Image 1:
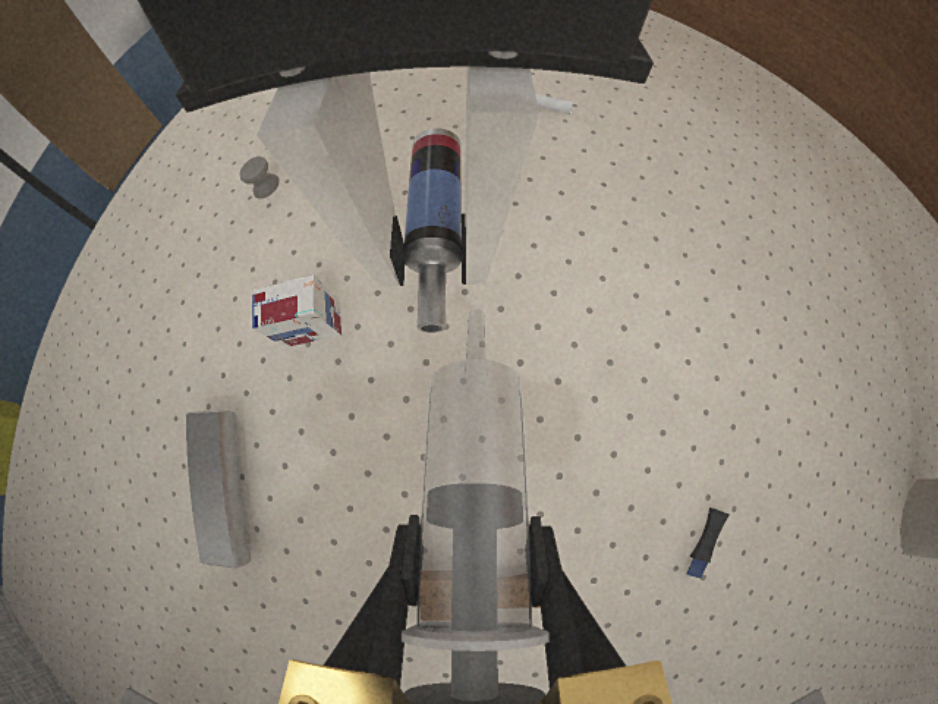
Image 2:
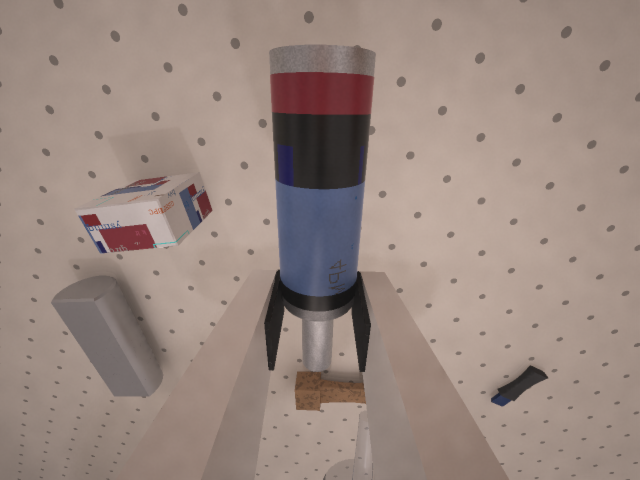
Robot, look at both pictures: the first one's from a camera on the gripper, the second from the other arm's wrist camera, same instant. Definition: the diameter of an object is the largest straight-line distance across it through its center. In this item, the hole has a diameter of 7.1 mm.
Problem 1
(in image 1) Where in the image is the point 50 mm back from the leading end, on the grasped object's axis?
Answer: [475, 482]
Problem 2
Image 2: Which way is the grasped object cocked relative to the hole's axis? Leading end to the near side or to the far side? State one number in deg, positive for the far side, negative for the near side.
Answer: 20
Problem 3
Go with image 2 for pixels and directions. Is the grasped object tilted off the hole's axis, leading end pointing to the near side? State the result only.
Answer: No
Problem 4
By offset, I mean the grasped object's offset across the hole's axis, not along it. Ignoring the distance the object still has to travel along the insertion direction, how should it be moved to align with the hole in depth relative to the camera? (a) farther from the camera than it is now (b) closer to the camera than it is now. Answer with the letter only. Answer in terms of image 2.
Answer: a
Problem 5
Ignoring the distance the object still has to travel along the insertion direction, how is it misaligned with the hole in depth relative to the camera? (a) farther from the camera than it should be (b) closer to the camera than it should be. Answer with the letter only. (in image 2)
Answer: b
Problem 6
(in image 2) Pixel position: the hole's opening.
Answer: [317, 360]
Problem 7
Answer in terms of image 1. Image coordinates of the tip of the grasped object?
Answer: [476, 314]
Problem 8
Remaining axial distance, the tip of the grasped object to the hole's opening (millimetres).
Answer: 2 mm
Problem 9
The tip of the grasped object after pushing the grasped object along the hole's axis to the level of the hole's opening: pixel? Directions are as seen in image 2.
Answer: [368, 411]
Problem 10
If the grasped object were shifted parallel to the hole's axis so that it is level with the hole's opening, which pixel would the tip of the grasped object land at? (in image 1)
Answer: [476, 307]
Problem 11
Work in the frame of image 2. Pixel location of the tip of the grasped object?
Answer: [367, 416]
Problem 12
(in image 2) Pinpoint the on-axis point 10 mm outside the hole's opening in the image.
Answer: [316, 380]
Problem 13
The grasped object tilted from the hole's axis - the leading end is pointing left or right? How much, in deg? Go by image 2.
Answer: 0°
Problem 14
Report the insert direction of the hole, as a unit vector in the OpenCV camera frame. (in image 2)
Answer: [0.02, -0.90, -0.44]
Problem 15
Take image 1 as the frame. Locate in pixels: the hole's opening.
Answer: [431, 328]
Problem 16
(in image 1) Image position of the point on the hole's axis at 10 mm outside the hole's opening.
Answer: [431, 357]
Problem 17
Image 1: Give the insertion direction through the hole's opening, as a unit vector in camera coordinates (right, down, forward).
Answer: [-0.04, -0.96, 0.28]
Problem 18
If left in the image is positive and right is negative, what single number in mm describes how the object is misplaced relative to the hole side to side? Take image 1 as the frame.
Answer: -14 mm
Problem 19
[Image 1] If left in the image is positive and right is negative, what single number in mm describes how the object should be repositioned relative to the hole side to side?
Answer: +14 mm
